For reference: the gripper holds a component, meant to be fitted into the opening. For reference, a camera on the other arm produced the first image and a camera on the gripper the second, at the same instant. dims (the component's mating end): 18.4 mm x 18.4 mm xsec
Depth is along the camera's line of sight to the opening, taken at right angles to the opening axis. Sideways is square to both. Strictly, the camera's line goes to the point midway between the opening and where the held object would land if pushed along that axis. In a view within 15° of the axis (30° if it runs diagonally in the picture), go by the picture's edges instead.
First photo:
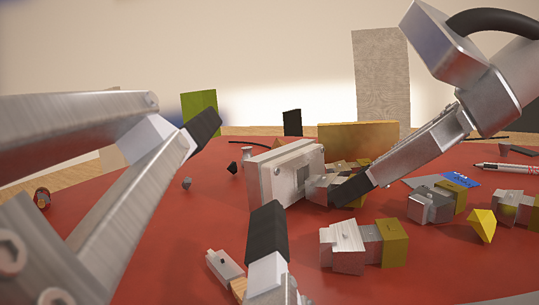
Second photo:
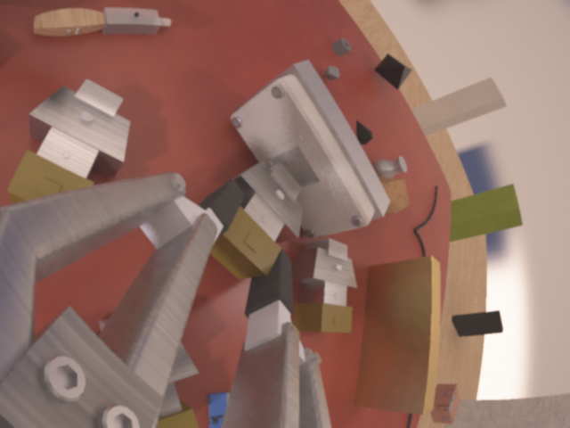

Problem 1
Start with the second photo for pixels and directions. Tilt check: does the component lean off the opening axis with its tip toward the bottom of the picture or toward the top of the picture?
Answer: up

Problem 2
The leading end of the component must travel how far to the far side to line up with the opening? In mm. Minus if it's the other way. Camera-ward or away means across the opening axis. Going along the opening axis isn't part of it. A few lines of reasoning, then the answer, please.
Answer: The second photo: tip at (279, 180), opening at (293, 171)
The first photo: tip at (308, 186), opening at (303, 177)
Let g be the gap along the axis, d the offset away from the second photo's camera, and s the offset downward in the second photo
s ≈ -1.6 mm
In the second photo it looks 8.9 mm out along the axis: 0.65 g + 0.76 d + 0.01 s = 8.9
In the first photo it looks 7.3 mm across the axis (down is positive): 0.8 d - 0.6 s = 7.3
Solving: g = 4.5 mm, d = 7.9 mm
Final answer: -7.9
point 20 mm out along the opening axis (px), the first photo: (322, 180)
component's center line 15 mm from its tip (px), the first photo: (323, 187)
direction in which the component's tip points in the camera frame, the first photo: [-0.87, -0.03, 0.48]
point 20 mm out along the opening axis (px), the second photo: (274, 189)
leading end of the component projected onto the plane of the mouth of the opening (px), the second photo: (283, 176)
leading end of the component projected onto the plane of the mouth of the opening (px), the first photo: (304, 185)

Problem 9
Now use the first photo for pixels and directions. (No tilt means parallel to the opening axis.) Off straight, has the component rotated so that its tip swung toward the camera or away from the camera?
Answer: Toward the camera

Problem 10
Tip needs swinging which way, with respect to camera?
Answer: Away from the camera.

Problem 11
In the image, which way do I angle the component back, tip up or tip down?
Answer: Tip up

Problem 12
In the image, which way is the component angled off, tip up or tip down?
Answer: Tip down
